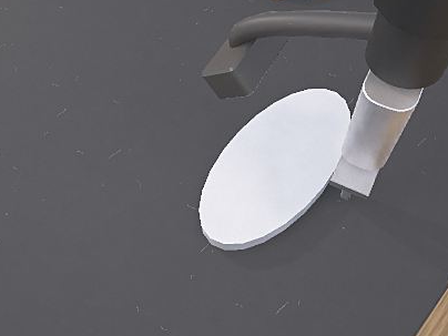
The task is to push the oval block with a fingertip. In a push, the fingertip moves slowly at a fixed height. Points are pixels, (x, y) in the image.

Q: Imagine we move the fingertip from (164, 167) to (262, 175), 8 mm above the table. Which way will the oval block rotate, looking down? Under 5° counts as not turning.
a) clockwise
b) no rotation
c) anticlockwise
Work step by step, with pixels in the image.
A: In the image, it goes mostly right.
The center of mass is at (278, 162).
The push's line passes below the center of mass.
Pushing right, below the center of mass, turns it counterclockwise.
Answer: c
